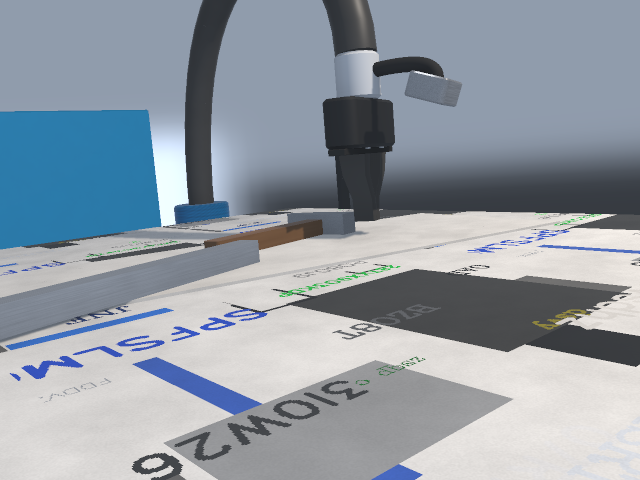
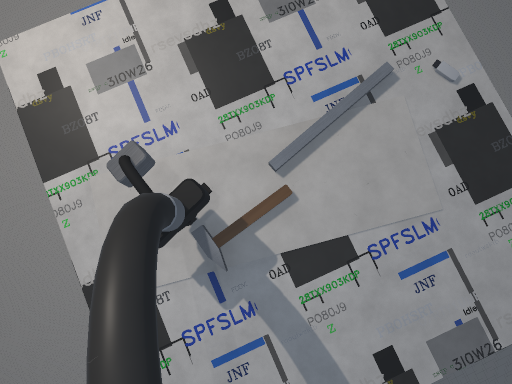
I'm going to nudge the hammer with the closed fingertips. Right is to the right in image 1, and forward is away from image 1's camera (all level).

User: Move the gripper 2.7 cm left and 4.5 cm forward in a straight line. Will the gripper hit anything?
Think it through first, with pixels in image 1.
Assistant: Path of the gripper's tip: [367, 220] to [339, 218]
Height above the table: 1.4 cm to 1.4 cm
After 1.2 cm, a finger hits the hammer at [354, 211].
Answer: Yes.
